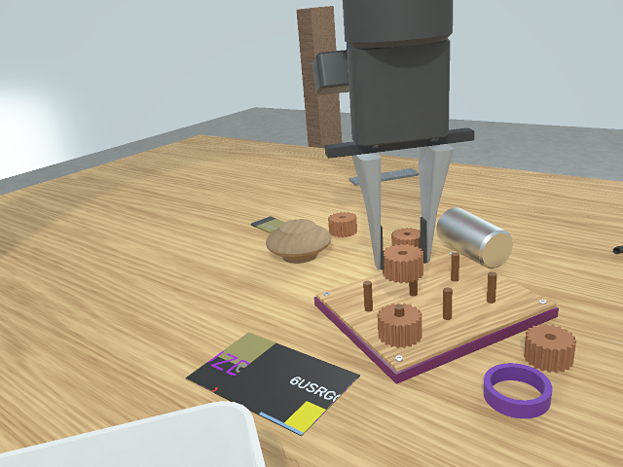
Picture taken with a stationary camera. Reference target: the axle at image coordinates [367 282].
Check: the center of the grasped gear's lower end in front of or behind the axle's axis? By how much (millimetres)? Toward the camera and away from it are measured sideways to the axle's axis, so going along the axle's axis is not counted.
Behind, 4.2 mm

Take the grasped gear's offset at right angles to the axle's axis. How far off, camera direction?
4.2 mm too far from the camera.

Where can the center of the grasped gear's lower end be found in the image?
(402, 273)

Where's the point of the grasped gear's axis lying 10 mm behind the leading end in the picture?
(402, 259)

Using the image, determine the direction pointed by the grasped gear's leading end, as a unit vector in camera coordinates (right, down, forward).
[0.08, 0.92, 0.39]

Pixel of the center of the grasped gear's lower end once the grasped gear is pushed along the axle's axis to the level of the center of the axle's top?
(403, 278)
